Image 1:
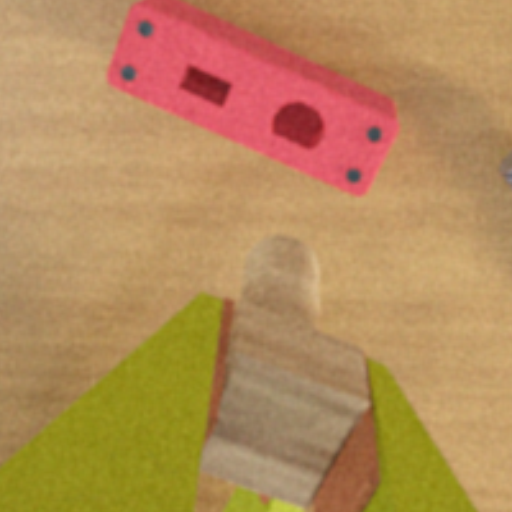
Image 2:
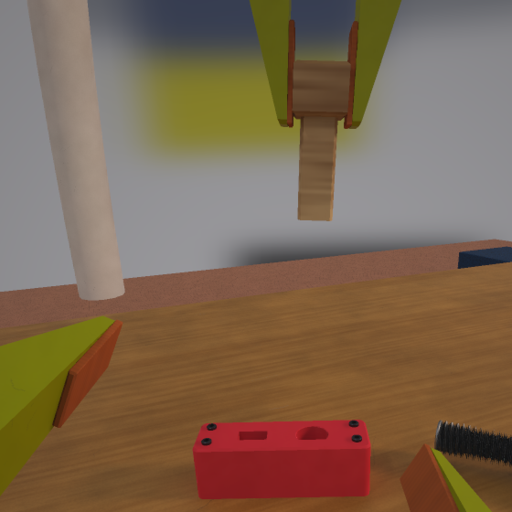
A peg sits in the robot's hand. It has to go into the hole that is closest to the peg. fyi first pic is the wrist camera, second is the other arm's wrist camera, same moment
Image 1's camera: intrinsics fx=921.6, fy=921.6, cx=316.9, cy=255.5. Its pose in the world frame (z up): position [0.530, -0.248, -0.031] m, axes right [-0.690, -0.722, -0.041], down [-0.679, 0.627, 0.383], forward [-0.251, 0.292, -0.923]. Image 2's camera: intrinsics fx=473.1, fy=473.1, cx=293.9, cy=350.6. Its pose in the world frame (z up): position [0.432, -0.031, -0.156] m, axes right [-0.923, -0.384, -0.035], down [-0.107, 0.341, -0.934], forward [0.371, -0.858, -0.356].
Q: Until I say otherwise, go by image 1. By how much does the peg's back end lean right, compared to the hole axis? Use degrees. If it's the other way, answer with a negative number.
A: 3

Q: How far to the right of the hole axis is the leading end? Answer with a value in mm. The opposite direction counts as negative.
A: 2.9

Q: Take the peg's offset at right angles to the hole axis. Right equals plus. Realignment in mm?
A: -2.9 mm
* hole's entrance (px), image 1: (297, 127)
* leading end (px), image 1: (281, 269)
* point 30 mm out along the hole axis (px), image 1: (289, 161)
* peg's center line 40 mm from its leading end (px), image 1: (274, 400)
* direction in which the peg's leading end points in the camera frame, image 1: [-0.01, -0.41, 0.91]
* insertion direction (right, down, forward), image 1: [0.04, -0.38, 0.92]
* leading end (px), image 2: (314, 219)
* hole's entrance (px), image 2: (312, 434)
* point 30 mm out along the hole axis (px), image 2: (310, 369)
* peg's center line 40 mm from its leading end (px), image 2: (320, 95)
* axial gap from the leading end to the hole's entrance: 89.2 mm
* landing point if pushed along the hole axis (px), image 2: (318, 433)
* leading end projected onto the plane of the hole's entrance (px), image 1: (307, 132)

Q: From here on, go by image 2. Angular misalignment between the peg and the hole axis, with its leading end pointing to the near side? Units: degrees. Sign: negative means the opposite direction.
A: 0
